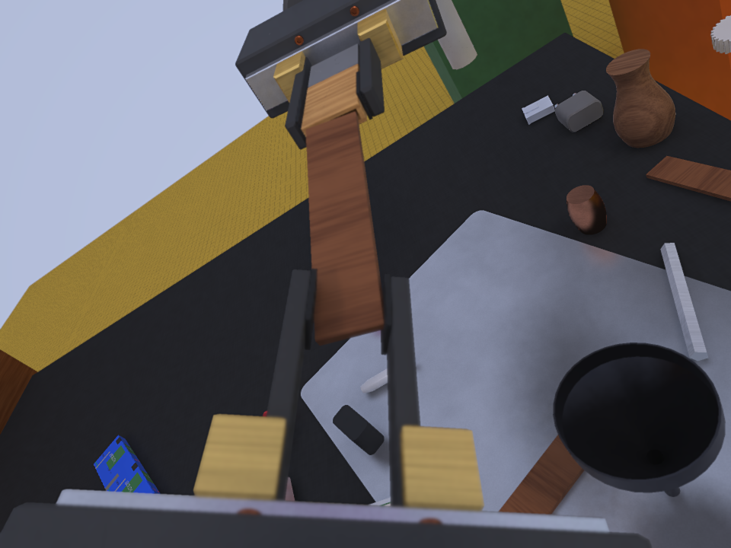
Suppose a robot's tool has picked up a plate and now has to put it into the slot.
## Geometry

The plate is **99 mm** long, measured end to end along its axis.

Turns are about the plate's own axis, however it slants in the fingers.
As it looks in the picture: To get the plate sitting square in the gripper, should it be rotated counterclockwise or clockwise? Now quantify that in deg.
clockwise, 24°
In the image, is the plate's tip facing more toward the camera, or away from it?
away
